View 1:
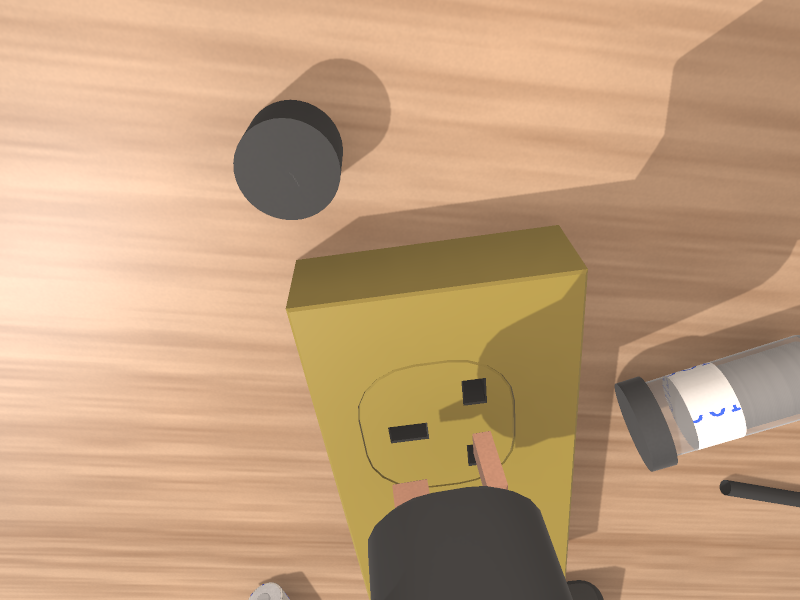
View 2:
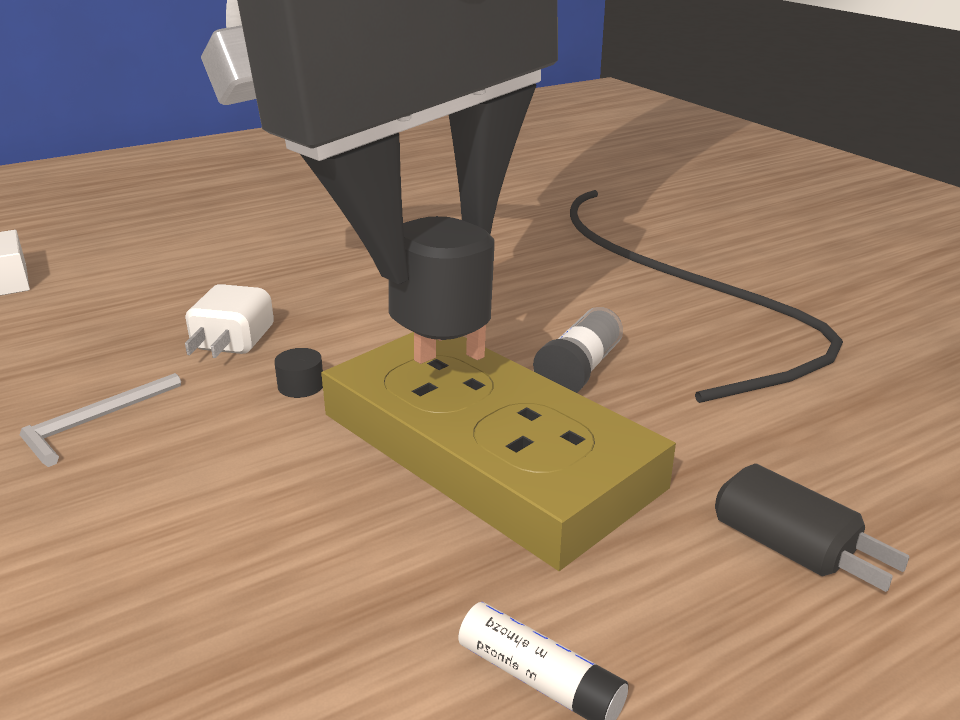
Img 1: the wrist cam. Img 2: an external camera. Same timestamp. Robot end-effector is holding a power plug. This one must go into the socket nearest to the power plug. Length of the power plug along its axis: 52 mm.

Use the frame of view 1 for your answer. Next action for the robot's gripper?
Swing the power plug's back end 3° left, pivoting on its tip. Move the power plug 0.8 mm right and 1.5 mm toward the camera. Then push it straight in.
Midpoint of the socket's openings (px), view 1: (438, 429)
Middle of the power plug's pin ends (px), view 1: (442, 480)
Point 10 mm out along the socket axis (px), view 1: (443, 461)
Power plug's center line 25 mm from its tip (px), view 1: (464, 586)
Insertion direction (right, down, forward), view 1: [-0.05, -0.55, 0.84]
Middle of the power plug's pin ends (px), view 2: (439, 354)
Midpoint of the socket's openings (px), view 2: (438, 382)
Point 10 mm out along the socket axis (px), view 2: (438, 361)
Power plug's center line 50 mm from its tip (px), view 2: (441, 235)
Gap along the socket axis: 14.3 mm
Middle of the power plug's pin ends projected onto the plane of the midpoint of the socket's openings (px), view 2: (439, 384)
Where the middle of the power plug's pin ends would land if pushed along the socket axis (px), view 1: (436, 433)
